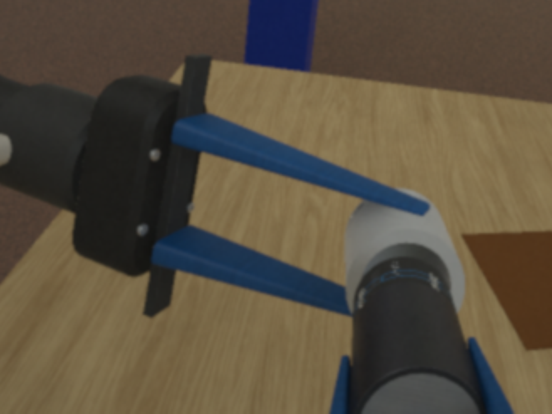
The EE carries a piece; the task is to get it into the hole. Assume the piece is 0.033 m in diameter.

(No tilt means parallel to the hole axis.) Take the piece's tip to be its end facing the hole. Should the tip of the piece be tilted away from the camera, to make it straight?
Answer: No
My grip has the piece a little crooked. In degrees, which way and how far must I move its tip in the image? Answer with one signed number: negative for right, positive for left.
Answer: 1.7°
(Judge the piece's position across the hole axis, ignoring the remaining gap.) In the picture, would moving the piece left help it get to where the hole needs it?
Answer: No
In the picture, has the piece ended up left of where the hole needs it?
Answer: Yes
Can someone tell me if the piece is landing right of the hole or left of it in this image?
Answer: It's landing left of it.
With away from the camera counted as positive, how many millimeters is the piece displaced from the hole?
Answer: -5.9 mm
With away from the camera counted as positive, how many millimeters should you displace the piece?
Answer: 5.9 mm
